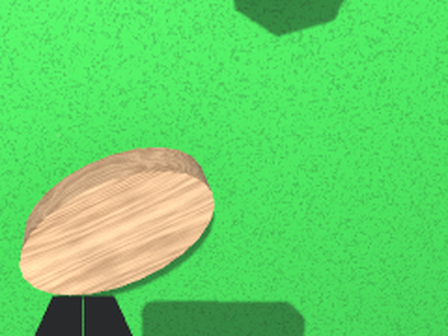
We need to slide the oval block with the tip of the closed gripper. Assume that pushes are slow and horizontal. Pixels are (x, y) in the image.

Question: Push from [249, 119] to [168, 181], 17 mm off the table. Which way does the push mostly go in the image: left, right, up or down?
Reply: left

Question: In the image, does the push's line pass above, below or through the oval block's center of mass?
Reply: Through it

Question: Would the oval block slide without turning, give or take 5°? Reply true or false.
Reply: true
